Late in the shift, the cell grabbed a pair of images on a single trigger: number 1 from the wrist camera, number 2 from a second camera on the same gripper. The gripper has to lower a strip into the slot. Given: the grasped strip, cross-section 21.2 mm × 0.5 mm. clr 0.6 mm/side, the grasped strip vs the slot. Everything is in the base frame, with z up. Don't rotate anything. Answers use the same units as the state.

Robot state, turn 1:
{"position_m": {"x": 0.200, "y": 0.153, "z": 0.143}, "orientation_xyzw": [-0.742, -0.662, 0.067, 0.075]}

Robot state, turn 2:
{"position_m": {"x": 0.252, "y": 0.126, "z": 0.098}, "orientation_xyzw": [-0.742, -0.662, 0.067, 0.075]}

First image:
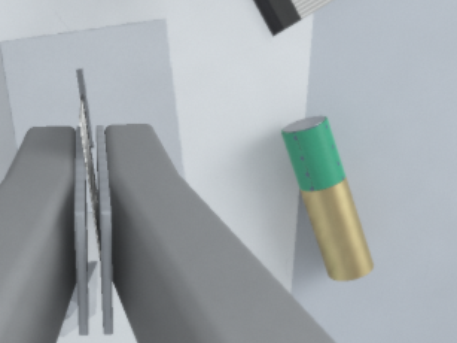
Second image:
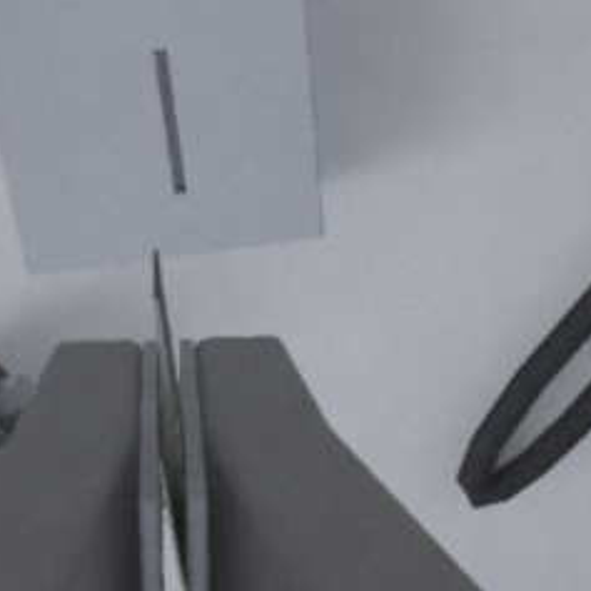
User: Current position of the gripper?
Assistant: {"x": 0.252, "y": 0.126, "z": 0.098}
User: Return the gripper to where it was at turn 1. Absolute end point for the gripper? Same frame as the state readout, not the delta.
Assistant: {"x": 0.200, "y": 0.153, "z": 0.143}
